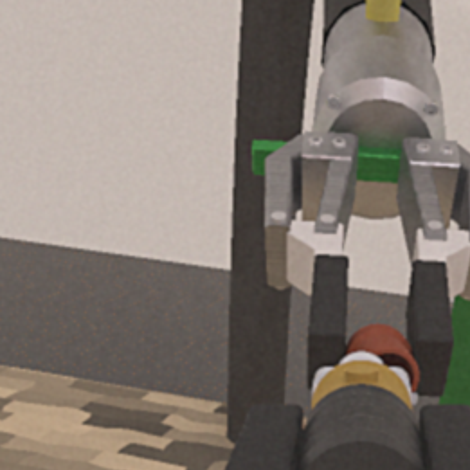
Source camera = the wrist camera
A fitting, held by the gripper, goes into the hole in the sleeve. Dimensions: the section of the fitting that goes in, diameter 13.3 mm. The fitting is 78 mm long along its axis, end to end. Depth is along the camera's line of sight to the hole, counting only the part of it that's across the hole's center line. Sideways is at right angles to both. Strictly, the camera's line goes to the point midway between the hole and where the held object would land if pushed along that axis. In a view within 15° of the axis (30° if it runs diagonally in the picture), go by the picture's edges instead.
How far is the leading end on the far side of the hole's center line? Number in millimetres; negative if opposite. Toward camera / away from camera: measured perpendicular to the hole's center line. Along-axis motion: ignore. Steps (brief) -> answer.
Leading end at (361, 376), hole at (388, 378)
Gap along the axis ≈ 0.9 mm
Pushed straight in, it lands at (361, 375)
Its miss has a component of 14.5 px to the near side
Scale that way ≈ 3.68 px/mm
Offset = 14.5 / 3.68 = 3.9 mm
So: -3.9

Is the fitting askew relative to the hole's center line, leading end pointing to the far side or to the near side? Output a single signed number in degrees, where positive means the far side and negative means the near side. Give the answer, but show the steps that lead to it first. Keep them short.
Leading end at (361, 376)
50 mm back along its center line: (361, 444)
If it were straight, that would be at (391, 444)
The difference has a component of 13.2 px to the near side
At about 4.65 px/mm, that's 13.2 / 4.65 = 2.8 mm
Its back end leans asin(2.8 / 50) = 3° that way, so its leading end points to the far side
So: 3

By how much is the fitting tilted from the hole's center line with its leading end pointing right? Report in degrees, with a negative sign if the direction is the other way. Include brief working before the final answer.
Leading end at (361, 376)
50 mm back along its center line: (361, 444)
If it were straight, that would be at (391, 444)
The difference has a component of 26.5 px left
At about 5.01 px/mm, that's 26.5 / 5.01 = 5.3 mm
Its back end leans asin(5.3 / 50) = 6° that way, so its leading end points right
So: 6

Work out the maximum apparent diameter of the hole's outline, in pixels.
52 px

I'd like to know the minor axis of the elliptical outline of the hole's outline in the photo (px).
49 px

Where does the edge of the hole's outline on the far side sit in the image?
(399, 399)

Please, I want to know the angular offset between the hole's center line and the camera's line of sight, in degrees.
18 deg

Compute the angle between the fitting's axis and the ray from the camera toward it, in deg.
15 deg

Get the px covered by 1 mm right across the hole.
3.8

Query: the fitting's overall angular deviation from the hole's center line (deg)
7 deg
